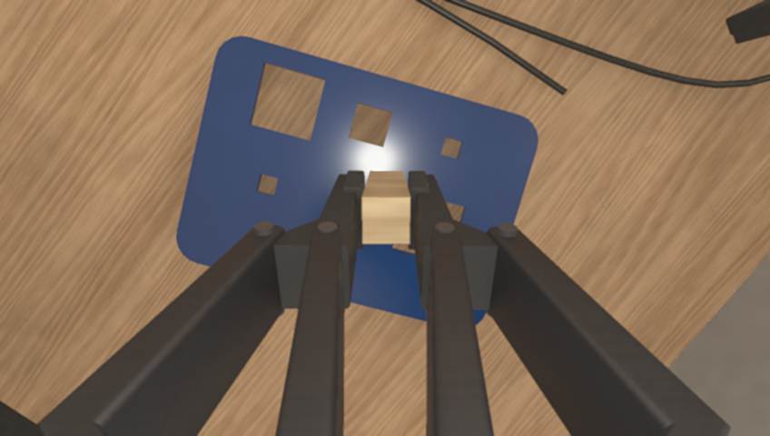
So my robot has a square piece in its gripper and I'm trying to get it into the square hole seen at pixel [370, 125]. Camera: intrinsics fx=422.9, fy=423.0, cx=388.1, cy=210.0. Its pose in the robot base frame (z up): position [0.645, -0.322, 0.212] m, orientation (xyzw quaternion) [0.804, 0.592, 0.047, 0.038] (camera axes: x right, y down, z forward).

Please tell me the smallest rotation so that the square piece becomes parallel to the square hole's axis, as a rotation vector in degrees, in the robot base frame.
[-3, -6, 0]
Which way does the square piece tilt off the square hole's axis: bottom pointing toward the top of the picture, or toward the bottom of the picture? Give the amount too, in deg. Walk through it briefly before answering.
Bottom at (386, 186)
50 mm back along its center line: (386, 213)
If it were straight, that would be at (390, 196)
The difference has a component of 17.2 px toward the bottom of the picture
At about 3.13 px/mm, that's 17.2 / 3.13 = 5.5 mm
Its top leans asin(5.5 / 50) = 6° that way, so its bottom points toward the top of the picture
Answer: 6° up
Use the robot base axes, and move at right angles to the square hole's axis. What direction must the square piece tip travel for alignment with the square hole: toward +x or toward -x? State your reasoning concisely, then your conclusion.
Move to the right ≈ -6.8 mm, along [0.30, 0.96, 0.00]
Move toward the bottom of the picture ≈ -27.2 mm, along [0.96, -0.30, 0.00]
x: -6.8 × 0.3 + -27.2 × 0.96 = -28.2 mm
Answer: -x
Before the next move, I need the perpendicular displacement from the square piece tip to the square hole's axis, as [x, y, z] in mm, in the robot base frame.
[-28.0, 1.5, 0.0]
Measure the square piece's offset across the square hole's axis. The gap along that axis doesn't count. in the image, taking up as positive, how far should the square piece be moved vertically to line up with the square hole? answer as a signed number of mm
+27.2 mm
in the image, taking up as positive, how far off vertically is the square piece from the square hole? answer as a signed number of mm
-27.2 mm
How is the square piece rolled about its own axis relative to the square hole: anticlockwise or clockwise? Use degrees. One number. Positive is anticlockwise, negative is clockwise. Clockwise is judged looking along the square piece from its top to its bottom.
15
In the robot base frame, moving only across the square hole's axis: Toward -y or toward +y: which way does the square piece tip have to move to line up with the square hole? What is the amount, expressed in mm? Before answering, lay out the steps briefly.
Move to the right ≈ -6.8 mm, along [0.30, 0.96, 0.00]
Move toward the bottom of the picture ≈ -27.2 mm, along [0.96, -0.30, 0.00]
y: -6.8 × 0.96 + -27.2 × -0.3 = 1.6 mm
Answer: 1.6 mm +y
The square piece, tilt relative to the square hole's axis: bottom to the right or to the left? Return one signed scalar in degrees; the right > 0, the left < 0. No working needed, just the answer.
1
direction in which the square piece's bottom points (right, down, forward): [0.00, -0.23, 0.97]
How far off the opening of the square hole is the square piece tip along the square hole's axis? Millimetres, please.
Unclear from nearly end-on: roughly 1 to 22 mm. A look from the side would help.
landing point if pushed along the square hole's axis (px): (385, 185)
